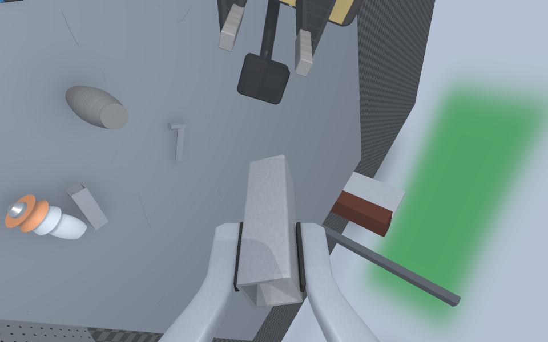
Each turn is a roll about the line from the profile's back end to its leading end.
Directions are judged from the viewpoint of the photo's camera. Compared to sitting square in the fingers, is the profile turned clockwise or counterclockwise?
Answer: counterclockwise

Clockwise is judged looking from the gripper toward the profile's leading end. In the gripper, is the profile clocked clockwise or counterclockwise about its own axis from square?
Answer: counterclockwise

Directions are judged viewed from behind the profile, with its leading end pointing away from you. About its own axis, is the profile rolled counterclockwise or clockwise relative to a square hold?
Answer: counterclockwise

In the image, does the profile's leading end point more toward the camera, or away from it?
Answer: away

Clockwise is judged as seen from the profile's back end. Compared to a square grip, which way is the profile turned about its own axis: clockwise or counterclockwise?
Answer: counterclockwise
